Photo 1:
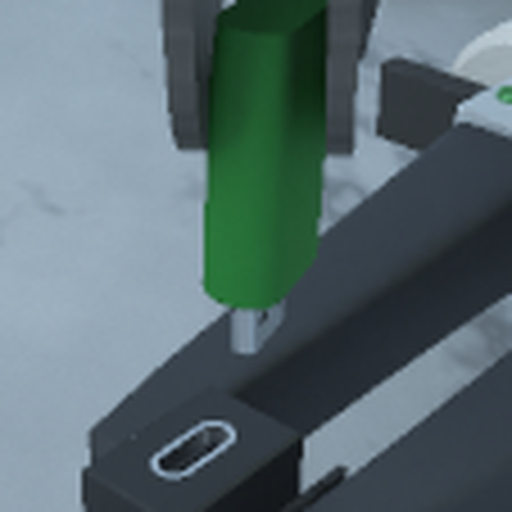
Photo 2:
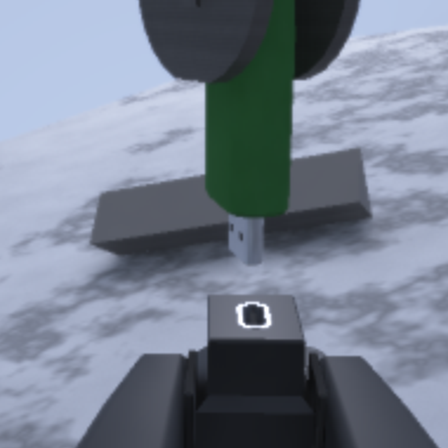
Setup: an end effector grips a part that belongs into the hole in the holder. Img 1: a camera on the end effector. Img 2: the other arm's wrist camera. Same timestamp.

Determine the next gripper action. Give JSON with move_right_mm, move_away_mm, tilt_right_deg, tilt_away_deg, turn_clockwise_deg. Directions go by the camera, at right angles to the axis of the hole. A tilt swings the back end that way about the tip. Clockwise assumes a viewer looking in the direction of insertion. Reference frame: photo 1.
{"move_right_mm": -6.2, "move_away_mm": -4.4, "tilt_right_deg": -2, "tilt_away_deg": -1, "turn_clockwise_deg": 17}

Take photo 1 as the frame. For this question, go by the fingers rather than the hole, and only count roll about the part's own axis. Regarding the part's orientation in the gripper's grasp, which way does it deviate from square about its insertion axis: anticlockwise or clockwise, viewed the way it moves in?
Clockwise

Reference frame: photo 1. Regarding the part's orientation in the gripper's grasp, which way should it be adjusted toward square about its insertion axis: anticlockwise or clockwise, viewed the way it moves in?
Anticlockwise
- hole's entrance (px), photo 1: [194, 449]
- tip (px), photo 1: [257, 334]
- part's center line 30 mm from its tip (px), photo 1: [273, 46]
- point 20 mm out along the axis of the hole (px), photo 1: [192, 279]
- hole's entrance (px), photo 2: [253, 315]
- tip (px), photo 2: [245, 255]
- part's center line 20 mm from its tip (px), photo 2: [248, 96]
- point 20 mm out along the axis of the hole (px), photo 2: [257, 172]
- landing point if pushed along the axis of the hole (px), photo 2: [243, 334]
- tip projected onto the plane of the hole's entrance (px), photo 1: [255, 421]

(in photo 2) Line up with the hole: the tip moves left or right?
right

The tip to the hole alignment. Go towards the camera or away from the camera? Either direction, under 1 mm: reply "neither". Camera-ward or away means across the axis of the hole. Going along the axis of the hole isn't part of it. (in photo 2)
away
